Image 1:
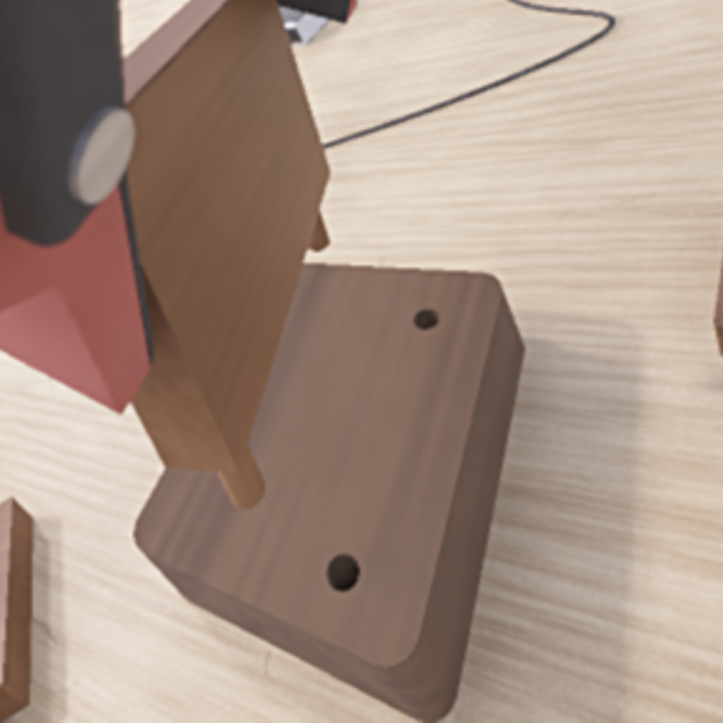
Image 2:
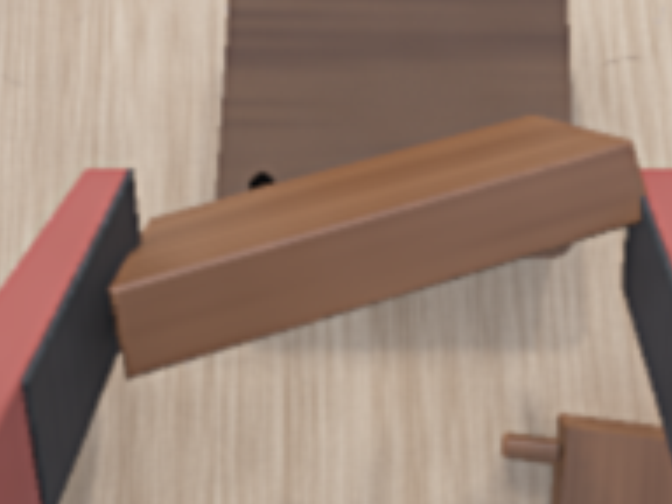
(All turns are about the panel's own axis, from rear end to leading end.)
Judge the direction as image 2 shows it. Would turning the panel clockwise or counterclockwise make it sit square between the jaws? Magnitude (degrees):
clockwise, 13.3°
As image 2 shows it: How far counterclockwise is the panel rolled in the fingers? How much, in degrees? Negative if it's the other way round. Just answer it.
13.3
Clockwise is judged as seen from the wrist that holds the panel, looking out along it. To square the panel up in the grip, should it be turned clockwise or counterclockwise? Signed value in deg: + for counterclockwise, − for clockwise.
-13.3
